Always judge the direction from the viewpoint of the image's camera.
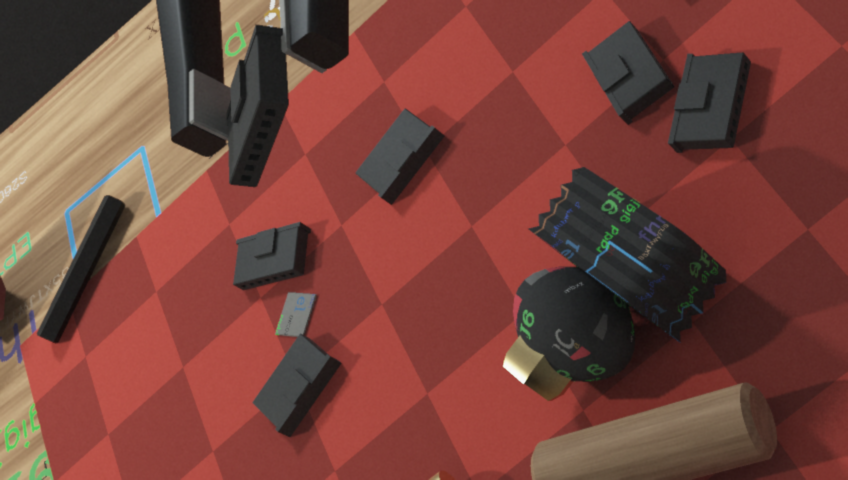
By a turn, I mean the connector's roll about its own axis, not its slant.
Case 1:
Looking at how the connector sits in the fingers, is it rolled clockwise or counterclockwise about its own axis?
Counterclockwise
